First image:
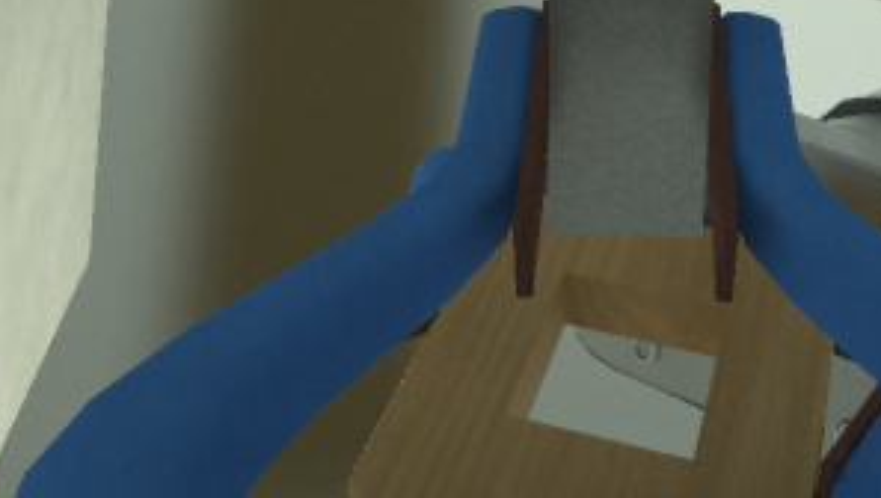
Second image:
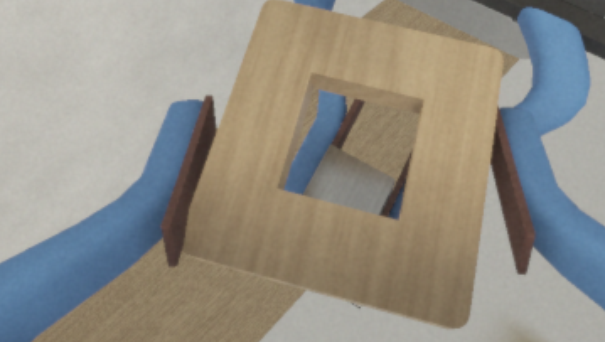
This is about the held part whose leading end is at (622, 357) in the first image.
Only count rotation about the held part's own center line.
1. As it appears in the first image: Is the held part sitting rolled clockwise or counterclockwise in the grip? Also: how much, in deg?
13 degrees counterclockwise
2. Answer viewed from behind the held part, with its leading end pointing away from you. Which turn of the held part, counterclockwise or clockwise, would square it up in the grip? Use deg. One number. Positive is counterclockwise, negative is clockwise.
+13
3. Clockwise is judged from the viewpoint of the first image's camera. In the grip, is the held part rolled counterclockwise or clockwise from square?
Counterclockwise
